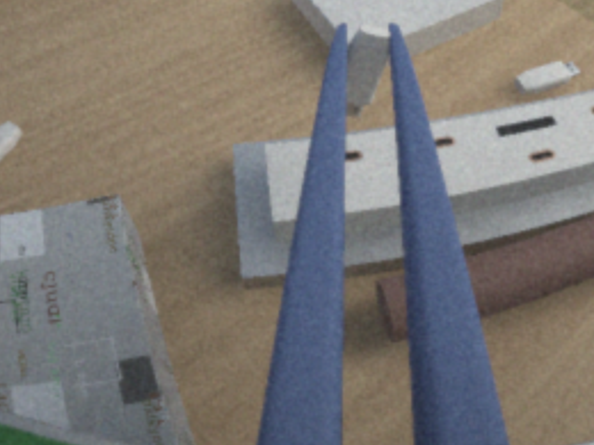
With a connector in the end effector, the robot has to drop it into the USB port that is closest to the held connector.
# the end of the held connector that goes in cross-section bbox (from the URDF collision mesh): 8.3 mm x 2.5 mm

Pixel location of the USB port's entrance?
[347, 156]

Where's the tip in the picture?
[347, 114]

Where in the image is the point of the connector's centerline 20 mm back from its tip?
[364, 63]

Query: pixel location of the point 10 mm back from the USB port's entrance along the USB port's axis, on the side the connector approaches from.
[347, 138]

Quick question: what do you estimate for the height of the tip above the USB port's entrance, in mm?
23.5

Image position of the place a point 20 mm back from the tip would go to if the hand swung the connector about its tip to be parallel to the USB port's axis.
[347, 69]

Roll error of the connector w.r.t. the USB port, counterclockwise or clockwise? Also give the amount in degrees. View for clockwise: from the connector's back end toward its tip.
Hard to tell from this view: probably between 19° clockwise and 10° counterclockwise. I'd look again from closer, or from another side.

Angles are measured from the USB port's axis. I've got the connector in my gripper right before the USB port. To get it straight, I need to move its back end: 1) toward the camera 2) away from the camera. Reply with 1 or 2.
1

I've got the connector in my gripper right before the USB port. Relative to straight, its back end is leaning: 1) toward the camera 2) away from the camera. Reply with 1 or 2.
2

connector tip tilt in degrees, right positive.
-14

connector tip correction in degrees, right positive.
14

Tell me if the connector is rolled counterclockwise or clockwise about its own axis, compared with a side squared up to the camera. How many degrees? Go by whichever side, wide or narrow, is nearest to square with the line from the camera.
Hard to tell from this view: probably between 7° counterclockwise and 35° counterclockwise. A closer look or another angle would help.
